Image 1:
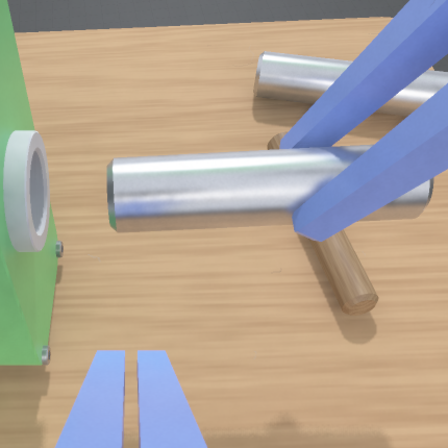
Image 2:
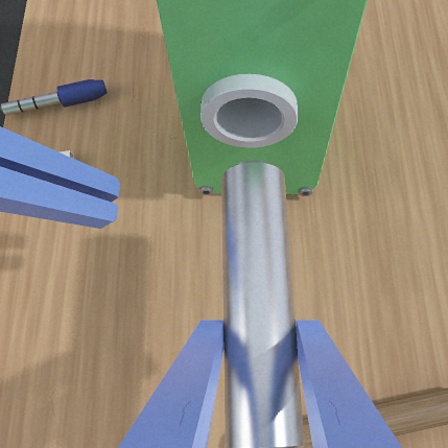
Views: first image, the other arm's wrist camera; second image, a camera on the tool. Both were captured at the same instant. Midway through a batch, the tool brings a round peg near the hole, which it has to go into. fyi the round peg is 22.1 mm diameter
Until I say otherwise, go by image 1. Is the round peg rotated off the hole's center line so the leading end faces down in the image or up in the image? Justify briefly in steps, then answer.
Leading end at [109, 195]
50 mm back along its center line: [279, 187]
If it were straight, that would be at [280, 194]
The difference has a component of 7.3 px up in the image
At about 3.45 px/mm, that's 7.3 / 3.45 = 2.1 mm
Its tail end leans asin(2.1 / 50) = 2° that way, so its leading end points down in the image
Answer: down

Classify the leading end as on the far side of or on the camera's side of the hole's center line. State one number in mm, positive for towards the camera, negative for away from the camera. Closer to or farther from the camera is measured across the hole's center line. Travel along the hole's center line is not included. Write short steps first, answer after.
Image 1: leading end at [109, 195], hole at [39, 191]
Image 2: leading end at [252, 174], hole at [249, 121]
Let g be the gap along the axis, d the offset away from image 1's camera, and s the offset downward in image 1
s ≈ 1.3 mm
In image 1 it looks 20.4 mm out along the axis: 0.98 g + 0.2 d = 20.4
In image 2 it looks 1.5 mm across the axis (right is positive): 0.69 d - 0.72 s = 1.5
Solving: g = 20.1 mm, d = 3.5 mm
Answer: -3.5

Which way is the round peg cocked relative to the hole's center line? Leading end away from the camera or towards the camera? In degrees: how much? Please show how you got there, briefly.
If it were straight, the round peg would be seen about 85° from end-on
It's seen about 86° from end-on
Its tail end leans 86 - 85 = 1° away from the camera, so its leading end points towards the camera
Answer: towards, 1°

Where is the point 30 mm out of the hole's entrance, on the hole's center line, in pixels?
[142, 191]

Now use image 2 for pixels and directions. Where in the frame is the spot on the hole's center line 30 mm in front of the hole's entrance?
[248, 195]

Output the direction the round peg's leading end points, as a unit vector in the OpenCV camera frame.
[-0.04, -0.92, 0.39]

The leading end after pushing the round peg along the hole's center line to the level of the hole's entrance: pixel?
[253, 126]

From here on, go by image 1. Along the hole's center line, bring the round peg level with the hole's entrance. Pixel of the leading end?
[41, 196]
